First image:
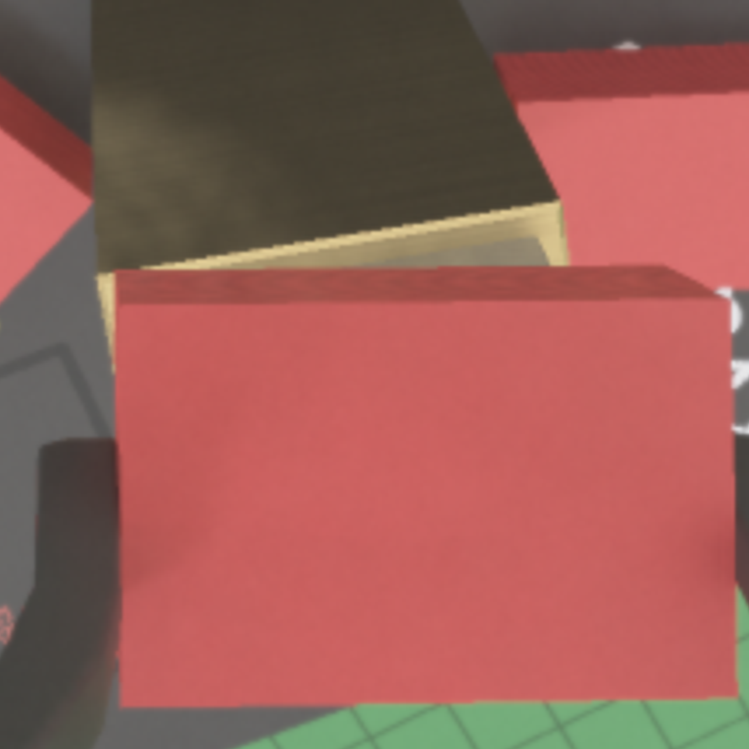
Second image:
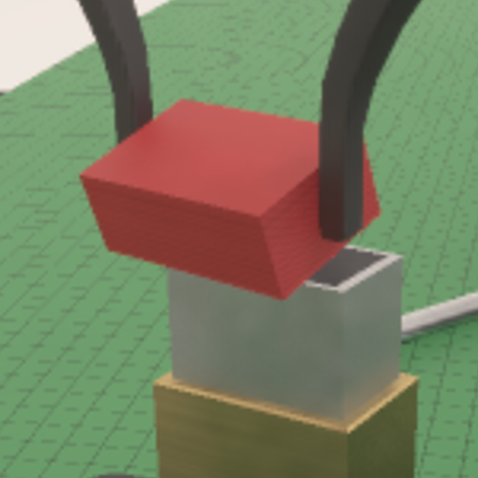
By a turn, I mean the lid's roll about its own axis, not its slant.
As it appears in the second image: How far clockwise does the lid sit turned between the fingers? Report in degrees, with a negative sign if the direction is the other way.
0
